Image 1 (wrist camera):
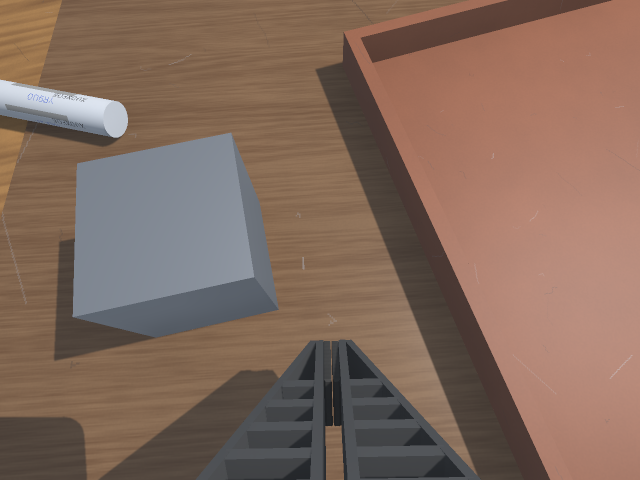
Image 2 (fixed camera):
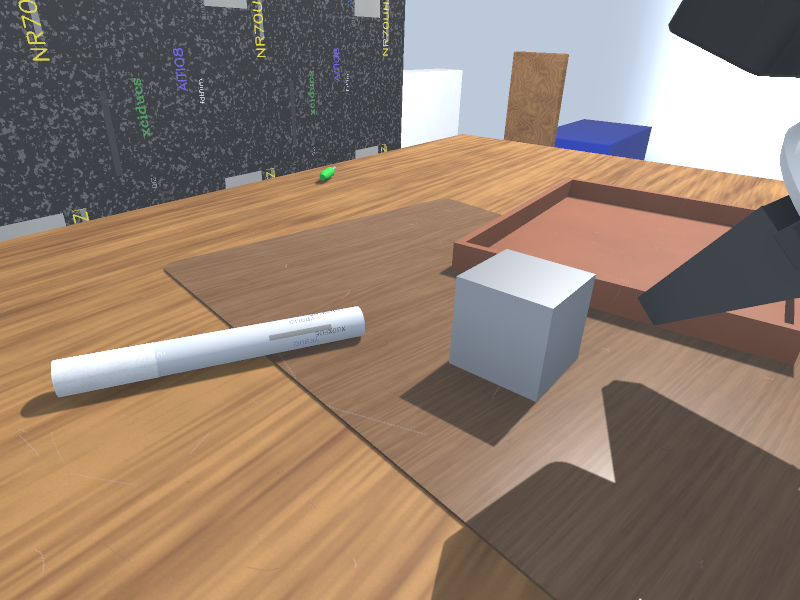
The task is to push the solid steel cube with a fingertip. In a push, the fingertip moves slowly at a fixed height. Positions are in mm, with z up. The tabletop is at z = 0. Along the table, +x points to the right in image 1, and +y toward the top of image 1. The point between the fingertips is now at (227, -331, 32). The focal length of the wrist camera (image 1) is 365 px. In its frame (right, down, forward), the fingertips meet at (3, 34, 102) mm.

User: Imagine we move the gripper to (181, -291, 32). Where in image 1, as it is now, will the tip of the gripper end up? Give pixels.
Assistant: (187, 232)

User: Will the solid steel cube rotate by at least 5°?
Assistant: Yes
